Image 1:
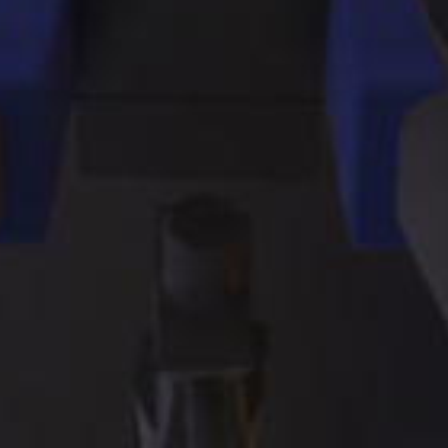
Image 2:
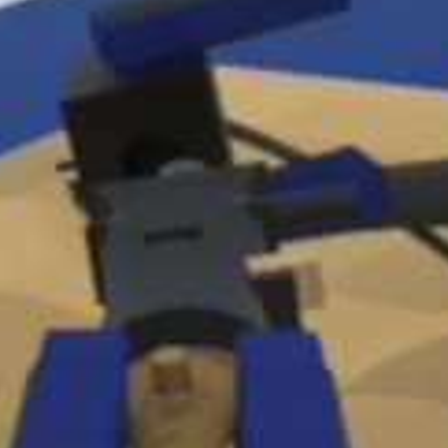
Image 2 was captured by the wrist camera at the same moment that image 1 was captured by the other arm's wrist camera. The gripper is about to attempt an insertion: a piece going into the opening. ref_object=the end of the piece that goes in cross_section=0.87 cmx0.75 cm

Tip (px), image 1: (203, 220)
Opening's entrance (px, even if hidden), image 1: (200, 102)
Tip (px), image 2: (184, 188)
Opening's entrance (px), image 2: (152, 165)
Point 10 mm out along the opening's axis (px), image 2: (150, 189)
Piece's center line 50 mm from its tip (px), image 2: (181, 358)
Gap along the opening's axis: 11.3 mm
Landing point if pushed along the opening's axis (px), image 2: (184, 161)
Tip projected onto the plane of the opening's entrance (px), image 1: (204, 134)

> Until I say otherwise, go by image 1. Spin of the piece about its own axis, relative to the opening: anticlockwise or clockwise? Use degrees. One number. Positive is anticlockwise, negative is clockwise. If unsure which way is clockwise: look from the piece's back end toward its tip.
-4

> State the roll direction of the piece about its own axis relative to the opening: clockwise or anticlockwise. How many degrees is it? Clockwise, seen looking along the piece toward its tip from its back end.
Clockwise, 4°

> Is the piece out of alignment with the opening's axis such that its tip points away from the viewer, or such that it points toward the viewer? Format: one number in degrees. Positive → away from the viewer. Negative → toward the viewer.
0

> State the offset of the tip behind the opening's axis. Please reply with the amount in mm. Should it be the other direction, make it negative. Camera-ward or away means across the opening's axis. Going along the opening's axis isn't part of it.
-4.2

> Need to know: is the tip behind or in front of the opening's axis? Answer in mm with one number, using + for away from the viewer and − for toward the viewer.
-4.2
